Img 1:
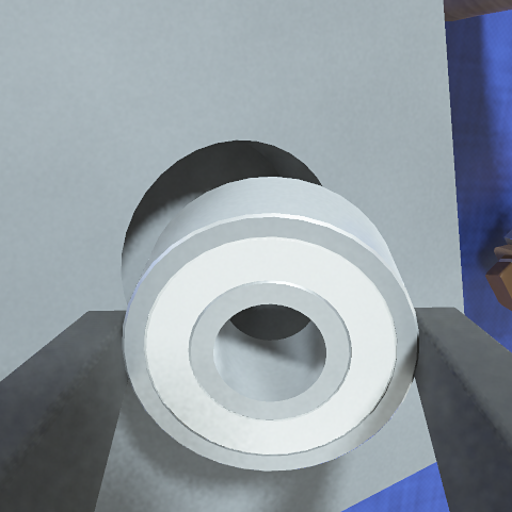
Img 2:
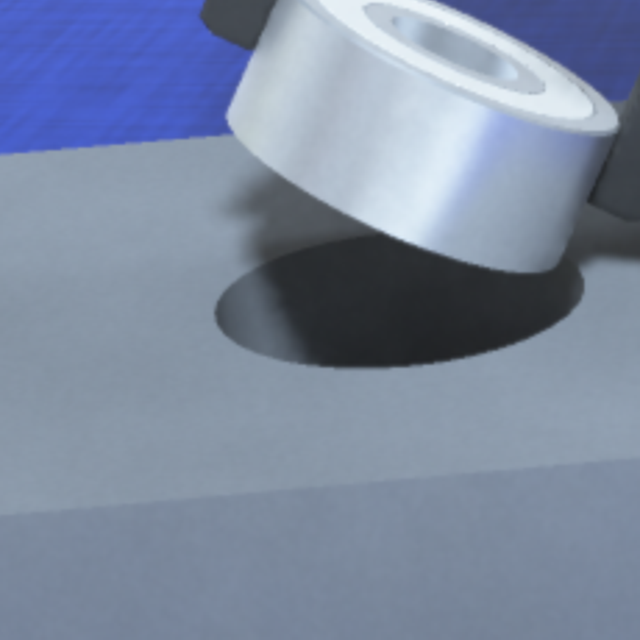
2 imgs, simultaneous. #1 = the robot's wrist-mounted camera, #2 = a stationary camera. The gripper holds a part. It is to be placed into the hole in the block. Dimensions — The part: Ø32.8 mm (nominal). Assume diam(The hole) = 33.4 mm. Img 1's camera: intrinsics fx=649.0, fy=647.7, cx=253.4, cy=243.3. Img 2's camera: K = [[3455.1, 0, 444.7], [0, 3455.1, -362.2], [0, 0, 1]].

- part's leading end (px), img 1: (270, 298)
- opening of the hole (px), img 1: (237, 259)
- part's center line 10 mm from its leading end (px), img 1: (269, 337)
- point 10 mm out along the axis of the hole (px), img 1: (270, 278)
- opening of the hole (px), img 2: (399, 296)
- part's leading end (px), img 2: (393, 184)
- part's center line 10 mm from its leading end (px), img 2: (438, 84)
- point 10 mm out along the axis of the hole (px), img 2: (391, 190)
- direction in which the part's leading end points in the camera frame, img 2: [-0.40, 0.91, 0.10]
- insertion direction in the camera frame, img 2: [0.07, 0.98, 0.18]
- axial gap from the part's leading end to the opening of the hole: 10 mm
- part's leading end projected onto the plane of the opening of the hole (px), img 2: (401, 284)
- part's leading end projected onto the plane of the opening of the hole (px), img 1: (239, 278)
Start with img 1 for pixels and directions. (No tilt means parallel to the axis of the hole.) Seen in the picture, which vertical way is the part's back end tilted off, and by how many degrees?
Down, 7°
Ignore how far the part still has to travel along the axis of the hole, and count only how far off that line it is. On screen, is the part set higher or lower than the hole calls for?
lower
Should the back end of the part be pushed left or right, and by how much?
Right, 27°
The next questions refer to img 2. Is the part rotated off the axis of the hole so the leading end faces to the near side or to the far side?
near side
